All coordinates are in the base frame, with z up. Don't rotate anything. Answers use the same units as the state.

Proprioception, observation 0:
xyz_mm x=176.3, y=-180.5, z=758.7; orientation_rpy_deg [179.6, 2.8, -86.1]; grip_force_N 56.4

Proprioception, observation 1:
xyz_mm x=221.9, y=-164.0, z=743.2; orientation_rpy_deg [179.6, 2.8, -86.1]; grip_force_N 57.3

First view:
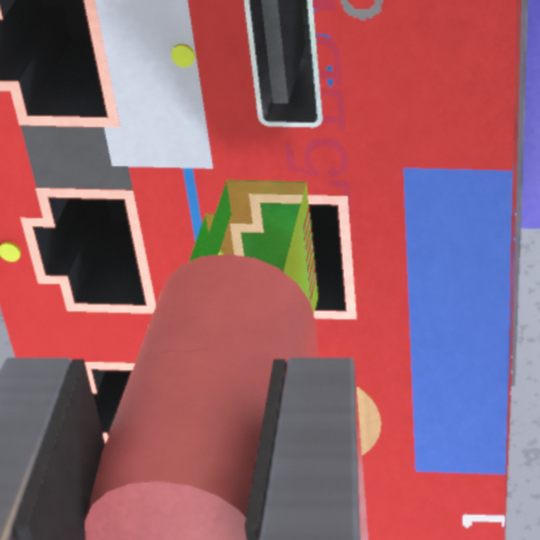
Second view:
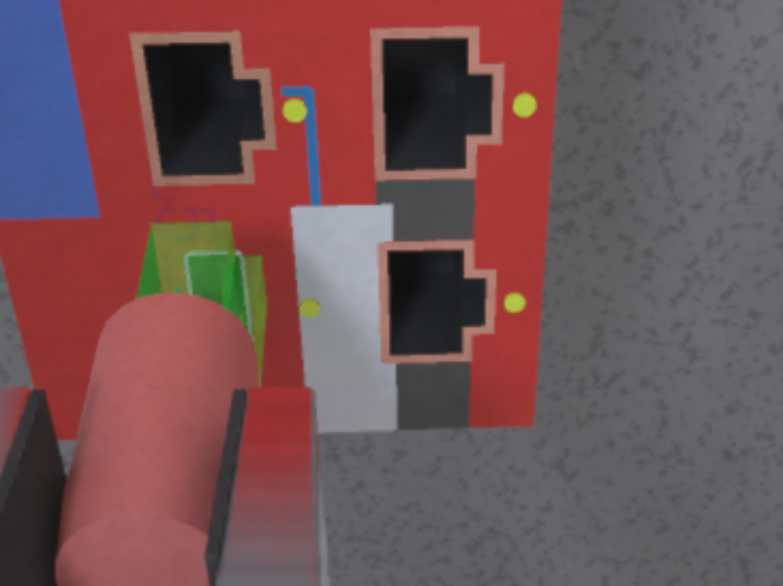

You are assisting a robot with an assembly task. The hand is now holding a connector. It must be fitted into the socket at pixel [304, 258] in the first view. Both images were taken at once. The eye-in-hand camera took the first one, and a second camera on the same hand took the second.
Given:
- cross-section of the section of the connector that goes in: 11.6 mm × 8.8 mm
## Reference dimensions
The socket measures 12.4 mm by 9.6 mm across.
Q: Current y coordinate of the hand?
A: -164.0 mm
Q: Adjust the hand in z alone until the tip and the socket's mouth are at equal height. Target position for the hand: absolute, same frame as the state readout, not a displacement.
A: x=221.9, y=-164.0, z=731.8
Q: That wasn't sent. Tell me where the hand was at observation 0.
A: x=176.3, y=-180.5, z=758.7
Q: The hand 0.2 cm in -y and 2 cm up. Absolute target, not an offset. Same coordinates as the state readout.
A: x=221.9, y=-166.0, z=763.2
